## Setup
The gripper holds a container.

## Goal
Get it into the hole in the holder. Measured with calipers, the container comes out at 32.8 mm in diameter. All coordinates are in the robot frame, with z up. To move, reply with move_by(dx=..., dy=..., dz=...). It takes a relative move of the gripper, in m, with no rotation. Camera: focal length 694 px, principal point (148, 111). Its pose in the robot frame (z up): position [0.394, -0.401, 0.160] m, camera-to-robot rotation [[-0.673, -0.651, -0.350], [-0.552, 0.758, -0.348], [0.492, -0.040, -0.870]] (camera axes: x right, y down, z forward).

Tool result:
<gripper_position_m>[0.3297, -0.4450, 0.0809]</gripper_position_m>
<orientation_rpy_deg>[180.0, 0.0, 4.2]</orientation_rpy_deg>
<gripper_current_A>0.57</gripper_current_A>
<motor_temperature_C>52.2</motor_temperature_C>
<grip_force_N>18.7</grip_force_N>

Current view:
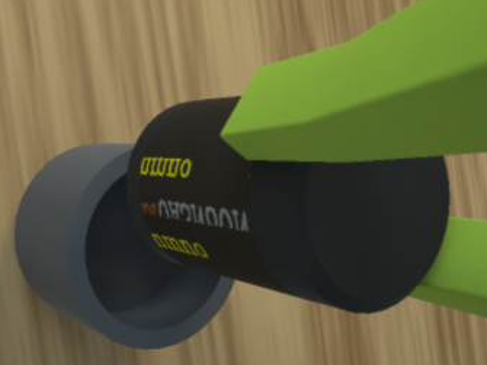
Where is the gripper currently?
[0.3297, -0.4450, 0.0809]
